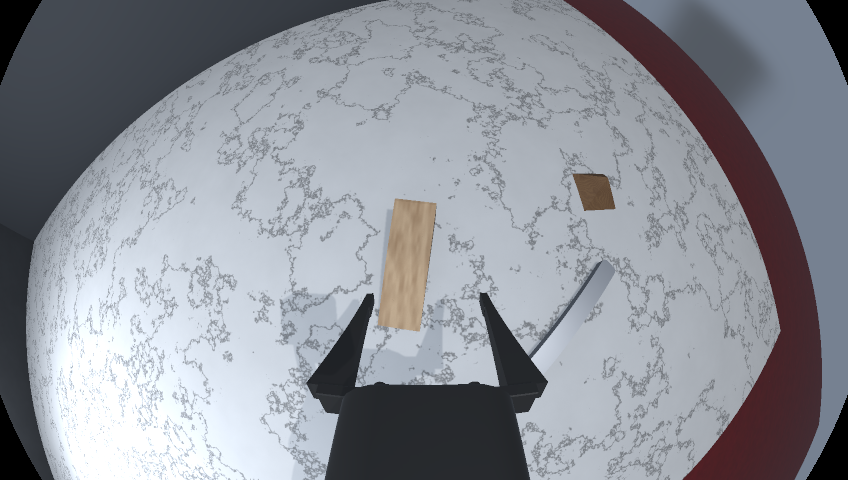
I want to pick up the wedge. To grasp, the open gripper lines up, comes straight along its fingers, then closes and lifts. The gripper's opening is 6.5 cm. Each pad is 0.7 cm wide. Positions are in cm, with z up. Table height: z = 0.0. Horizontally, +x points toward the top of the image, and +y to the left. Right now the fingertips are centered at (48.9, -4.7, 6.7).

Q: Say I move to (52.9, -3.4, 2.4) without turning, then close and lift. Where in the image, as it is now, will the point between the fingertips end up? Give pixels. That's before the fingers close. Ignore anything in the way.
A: (411, 254)

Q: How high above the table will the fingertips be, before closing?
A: 2.4 cm

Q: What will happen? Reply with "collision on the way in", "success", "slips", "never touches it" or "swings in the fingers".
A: never touches it

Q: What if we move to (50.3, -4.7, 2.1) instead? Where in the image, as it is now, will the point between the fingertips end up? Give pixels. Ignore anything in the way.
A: (426, 288)

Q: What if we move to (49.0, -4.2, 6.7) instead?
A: (419, 297)

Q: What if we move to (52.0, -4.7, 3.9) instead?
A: (426, 260)

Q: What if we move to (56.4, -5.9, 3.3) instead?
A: (441, 210)
